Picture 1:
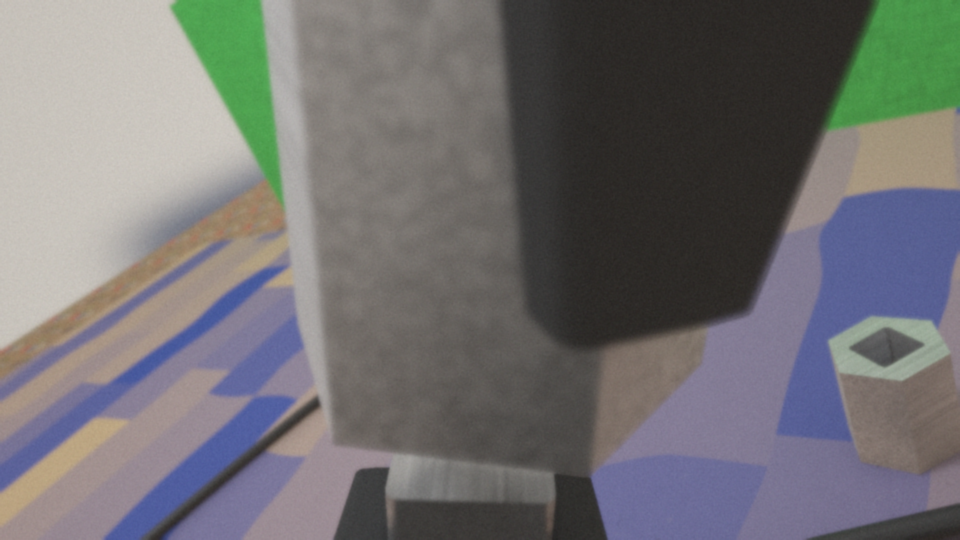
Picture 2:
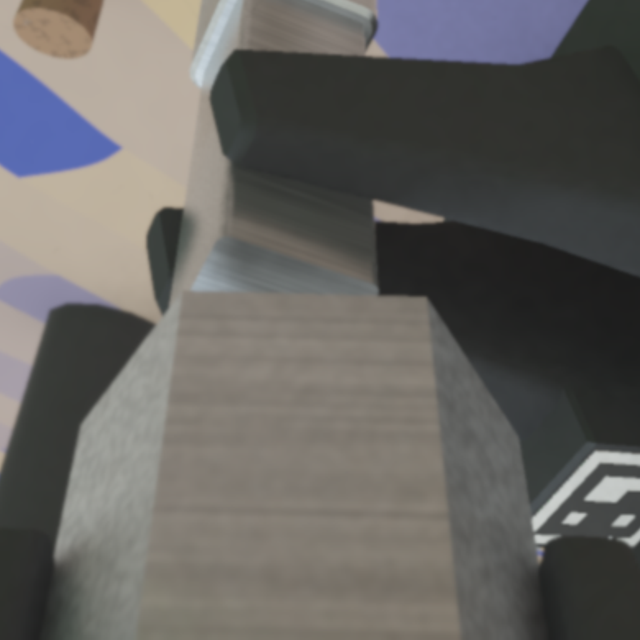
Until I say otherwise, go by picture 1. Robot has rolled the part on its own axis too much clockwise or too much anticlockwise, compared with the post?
anticlockwise
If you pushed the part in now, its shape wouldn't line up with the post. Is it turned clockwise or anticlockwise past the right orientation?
It's turned anticlockwise past it.
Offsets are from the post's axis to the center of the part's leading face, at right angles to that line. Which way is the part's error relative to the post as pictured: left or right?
Right
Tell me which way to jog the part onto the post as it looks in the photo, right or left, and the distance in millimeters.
Left, 1.3 millimeters
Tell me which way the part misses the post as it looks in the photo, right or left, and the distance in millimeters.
Right, 1.3 millimeters
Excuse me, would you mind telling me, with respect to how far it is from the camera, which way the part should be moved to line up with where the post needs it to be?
Farther from the camera
